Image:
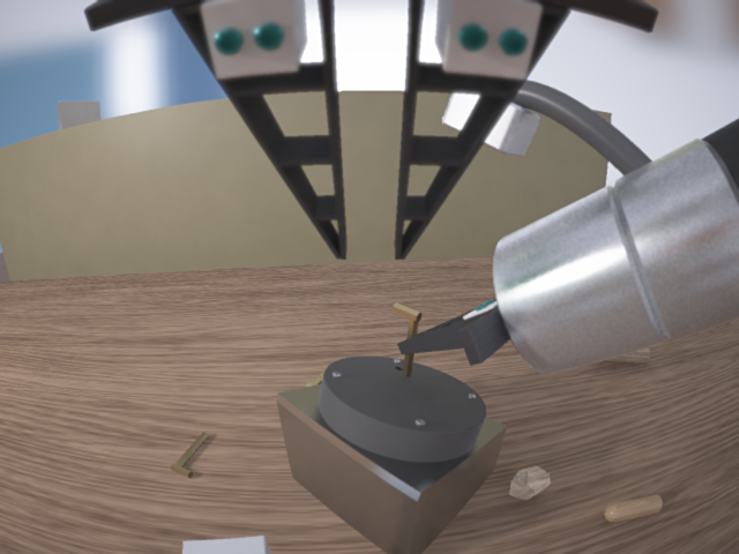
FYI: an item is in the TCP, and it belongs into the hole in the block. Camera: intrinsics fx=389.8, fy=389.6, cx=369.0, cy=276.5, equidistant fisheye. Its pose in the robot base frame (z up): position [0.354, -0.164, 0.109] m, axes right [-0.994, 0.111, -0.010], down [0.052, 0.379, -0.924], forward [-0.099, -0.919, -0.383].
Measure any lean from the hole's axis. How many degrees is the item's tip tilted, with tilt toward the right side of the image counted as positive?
6°

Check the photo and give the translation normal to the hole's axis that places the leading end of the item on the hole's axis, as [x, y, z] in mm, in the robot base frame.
[2.0, -14.2, -2.6]

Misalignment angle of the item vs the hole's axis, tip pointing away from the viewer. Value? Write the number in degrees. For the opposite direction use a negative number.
13

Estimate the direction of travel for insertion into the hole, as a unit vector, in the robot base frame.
[0.24, 0.21, -0.95]

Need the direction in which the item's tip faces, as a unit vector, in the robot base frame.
[0.08, 0.04, -1.00]

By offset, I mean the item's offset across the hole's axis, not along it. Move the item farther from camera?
Yes

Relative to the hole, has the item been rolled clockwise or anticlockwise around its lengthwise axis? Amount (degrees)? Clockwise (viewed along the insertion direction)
Hard to tell from this view: probably between 34° clockwise and 20° anticlockwise. I'd look again from closer, or from another side.
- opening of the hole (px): (399, 368)
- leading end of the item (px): (406, 374)
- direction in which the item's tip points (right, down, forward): [-0.07, 0.94, 0.34]
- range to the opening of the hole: 26.6 cm
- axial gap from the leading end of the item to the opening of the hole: 2.1 mm
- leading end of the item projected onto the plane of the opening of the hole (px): (406, 377)
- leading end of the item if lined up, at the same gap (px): (399, 365)
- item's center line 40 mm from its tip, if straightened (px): (422, 316)
